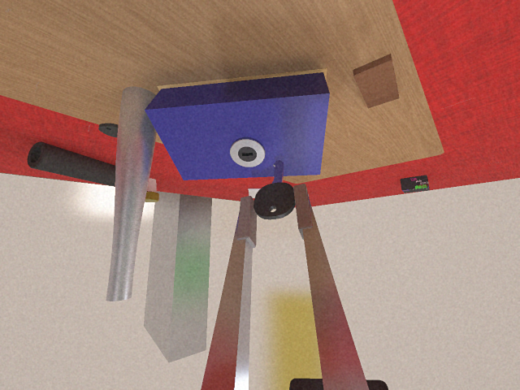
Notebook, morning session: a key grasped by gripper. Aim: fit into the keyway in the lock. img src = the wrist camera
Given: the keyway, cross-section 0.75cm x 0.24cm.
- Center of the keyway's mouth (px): (247, 154)
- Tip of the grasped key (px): (278, 161)
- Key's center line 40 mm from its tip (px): (273, 212)
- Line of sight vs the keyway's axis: 40°
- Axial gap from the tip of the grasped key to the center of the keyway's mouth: 8.2 mm
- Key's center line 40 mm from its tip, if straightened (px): (278, 211)
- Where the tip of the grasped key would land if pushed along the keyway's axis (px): (278, 153)

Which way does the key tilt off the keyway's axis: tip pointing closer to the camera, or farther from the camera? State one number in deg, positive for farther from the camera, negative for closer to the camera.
-2

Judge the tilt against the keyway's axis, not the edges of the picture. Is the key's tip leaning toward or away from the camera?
It's leaning toward the camera.

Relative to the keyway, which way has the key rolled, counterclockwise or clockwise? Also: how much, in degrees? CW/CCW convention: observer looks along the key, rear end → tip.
Hard to tell from this view: somewhere between 7° clockwise and 22° counterclockwise. A closer look or another angle would help.

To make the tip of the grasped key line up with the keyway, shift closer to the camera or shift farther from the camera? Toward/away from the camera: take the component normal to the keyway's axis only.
Farther

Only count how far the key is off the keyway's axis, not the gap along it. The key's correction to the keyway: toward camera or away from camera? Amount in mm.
Away from camera, 3.4 mm.

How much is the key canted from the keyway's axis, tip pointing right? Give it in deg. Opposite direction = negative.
3
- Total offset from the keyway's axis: 21.3 mm
